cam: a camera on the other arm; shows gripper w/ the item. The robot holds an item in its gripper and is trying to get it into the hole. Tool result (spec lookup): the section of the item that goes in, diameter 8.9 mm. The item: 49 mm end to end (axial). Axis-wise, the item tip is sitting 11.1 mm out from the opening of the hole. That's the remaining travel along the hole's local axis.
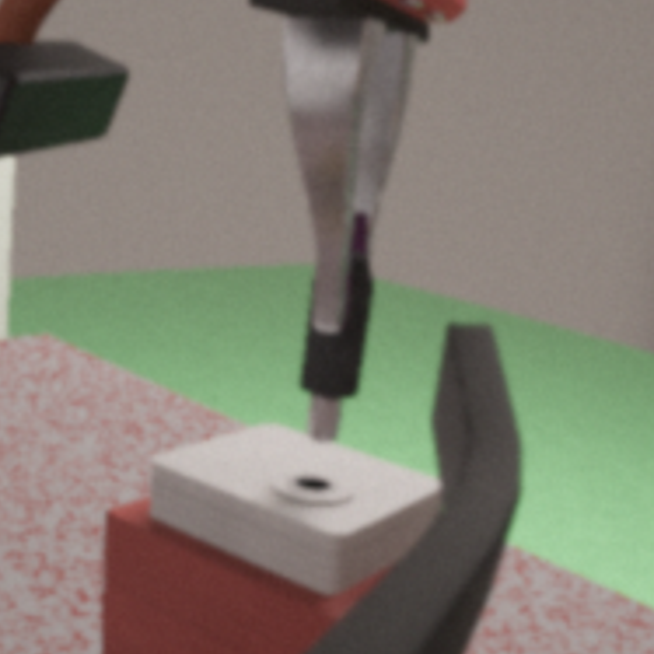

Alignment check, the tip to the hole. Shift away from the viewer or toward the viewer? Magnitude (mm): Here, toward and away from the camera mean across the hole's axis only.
Can't tell exactly from this view: somewhere between 12.0 mm toward and 1.0 mm toward. A closer look or another angle would help.

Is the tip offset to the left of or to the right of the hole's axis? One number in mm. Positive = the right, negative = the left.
0.7

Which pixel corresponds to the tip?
(321, 439)

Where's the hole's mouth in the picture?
(313, 484)

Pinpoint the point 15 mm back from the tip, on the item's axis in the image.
(329, 384)

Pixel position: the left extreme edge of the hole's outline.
(295, 481)

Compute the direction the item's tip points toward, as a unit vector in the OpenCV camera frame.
[-0.10, 0.93, 0.36]

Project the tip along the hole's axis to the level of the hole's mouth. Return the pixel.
(316, 478)

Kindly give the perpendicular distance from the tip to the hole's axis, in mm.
4.1
